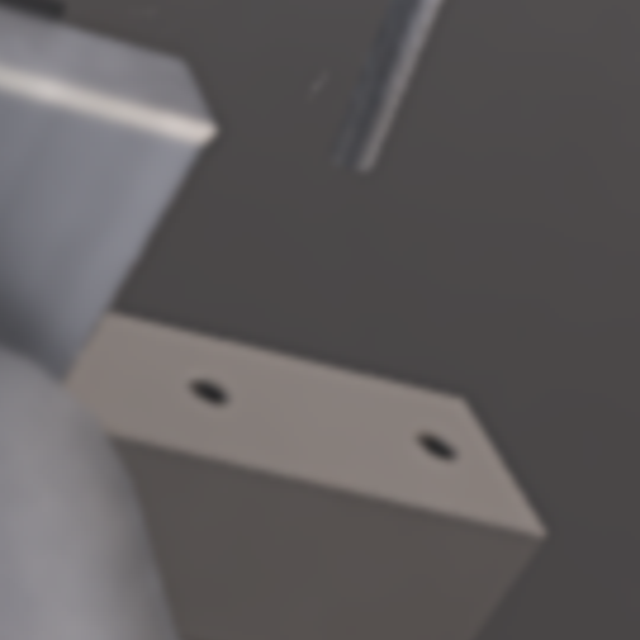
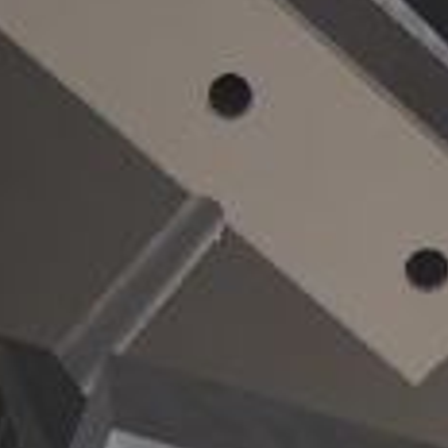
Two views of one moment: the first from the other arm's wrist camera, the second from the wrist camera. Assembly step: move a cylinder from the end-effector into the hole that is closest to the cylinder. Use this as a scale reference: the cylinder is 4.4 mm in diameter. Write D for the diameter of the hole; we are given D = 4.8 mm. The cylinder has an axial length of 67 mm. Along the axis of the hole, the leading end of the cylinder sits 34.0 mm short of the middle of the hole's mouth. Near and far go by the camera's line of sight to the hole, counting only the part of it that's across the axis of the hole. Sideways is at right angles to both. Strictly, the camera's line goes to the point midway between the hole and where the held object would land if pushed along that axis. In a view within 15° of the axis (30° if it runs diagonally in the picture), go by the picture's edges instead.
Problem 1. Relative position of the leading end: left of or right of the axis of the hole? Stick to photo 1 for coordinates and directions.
Right

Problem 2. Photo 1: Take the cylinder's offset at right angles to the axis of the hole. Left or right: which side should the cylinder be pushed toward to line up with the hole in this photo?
left

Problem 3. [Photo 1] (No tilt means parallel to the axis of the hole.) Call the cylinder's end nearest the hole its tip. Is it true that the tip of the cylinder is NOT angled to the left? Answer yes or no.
yes

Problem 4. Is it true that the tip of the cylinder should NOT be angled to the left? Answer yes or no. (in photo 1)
no

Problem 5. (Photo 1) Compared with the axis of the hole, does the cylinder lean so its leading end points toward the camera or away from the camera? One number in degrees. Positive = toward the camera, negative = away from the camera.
-8

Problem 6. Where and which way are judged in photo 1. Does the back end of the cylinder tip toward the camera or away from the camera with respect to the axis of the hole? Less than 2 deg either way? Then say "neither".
Toward
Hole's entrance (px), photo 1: (208, 389)
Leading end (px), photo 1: (350, 159)
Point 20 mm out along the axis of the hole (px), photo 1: (281, 255)
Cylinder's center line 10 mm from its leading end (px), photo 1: (381, 82)
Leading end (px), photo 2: (202, 217)
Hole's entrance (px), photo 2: (228, 95)
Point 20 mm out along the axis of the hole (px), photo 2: (210, 156)
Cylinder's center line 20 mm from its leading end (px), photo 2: (142, 287)
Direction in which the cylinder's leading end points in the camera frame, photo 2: [0.34, -0.41, 0.85]
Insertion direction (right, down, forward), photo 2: [0.18, -0.47, 0.86]
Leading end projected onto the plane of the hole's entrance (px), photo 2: (234, 107)
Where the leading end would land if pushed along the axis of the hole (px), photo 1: (219, 394)

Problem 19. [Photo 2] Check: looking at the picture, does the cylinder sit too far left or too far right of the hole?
Too far right

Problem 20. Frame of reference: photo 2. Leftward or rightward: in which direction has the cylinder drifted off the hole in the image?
Rightward
